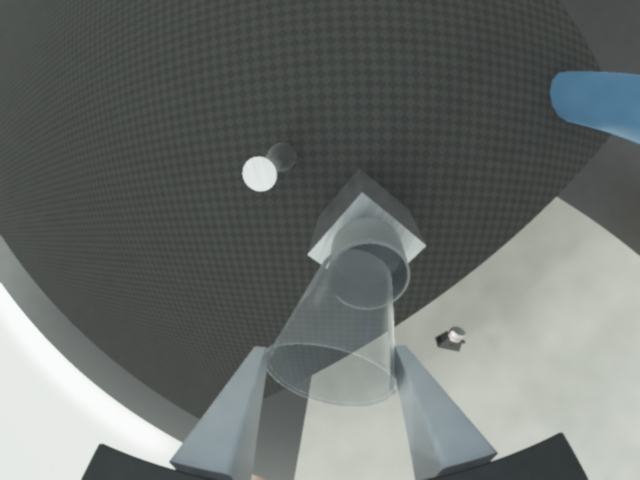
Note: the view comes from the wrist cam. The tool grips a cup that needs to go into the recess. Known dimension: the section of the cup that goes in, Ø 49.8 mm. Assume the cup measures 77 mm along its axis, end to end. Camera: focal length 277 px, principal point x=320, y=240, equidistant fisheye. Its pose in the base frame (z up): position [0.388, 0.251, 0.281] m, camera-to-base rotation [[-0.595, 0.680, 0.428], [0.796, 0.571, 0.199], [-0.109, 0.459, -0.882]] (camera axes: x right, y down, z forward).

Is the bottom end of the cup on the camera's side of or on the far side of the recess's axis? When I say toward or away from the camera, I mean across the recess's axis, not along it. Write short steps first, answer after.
Leading end at x=355, y=278, recess at x=368, y=278
Gap along the axis ≈ 5.3 mm
Pushed straight in, it lands at x=355, y=274
Its miss has a component of 4.5 px towards the camera
Scale that way ≈ 1.18 px/mm
Offset = 4.5 / 1.18 = 3.8 mm
Answer: camera's side
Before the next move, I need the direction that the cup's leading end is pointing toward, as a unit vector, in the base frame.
[-0.21, 0.04, -0.98]
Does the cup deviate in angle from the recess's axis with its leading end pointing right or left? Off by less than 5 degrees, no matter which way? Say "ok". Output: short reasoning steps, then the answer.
Leading end at x=355, y=278
50 mm back along its center line: x=339, y=339
If it were straight, that would be at x=354, y=332
The difference has a component of 15.3 px left
At about 1.84 px/mm, that's 15.3 / 1.84 = 8.3 mm
Its back end leans asin(8.3 / 50) = 10° that way, so its leading end points right
Answer: right
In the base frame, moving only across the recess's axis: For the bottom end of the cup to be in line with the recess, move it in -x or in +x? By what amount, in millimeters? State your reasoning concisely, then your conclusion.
Move right ≈ 9.5 mm, along [-0.68, 0.73, 0.00]
Move away from the camera ≈ 3.8 mm, along [0.73, 0.68, 0.00]
x: 9.5 × -0.68 + 3.8 × 0.73 = -3.7 mm
Answer: 3.7 mm -x
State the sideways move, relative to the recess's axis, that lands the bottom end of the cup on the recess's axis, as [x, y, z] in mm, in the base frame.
[-3.7, 9.5, 0.0]
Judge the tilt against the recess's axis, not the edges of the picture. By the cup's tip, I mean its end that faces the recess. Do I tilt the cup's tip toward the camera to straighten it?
No.
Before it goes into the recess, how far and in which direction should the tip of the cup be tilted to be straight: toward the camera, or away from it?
7° away from the camera
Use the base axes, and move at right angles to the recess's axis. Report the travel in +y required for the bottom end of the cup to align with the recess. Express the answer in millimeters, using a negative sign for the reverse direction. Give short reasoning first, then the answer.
Move right ≈ 9.5 mm, along [-0.68, 0.73, 0.00]
Move away from the camera ≈ 3.8 mm, along [0.73, 0.68, 0.00]
y: 9.5 × 0.73 + 3.8 × 0.68 = 9.5 mm
Answer: +9.5
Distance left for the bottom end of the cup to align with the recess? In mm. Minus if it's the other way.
-9.5
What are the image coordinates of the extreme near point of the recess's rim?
x=368, y=243
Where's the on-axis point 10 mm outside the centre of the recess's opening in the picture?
x=369, y=286
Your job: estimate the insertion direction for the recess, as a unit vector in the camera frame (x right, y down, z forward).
[0.11, -0.46, 0.88]
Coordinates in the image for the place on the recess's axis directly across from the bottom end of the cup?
x=369, y=282
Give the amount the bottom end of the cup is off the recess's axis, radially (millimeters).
10.2
